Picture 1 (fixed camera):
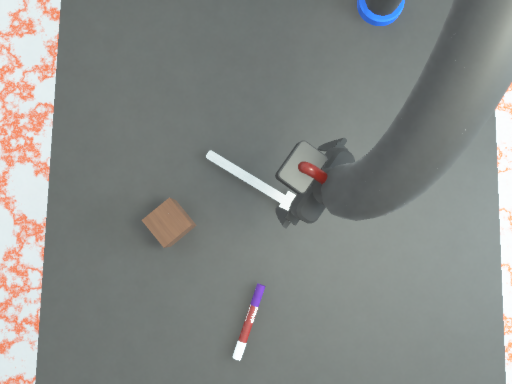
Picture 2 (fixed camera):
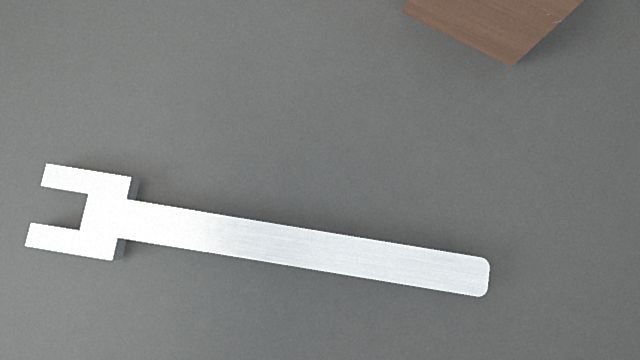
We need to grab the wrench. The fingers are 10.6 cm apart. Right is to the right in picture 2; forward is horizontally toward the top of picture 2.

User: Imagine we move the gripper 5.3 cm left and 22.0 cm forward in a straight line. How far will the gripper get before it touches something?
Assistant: All the way
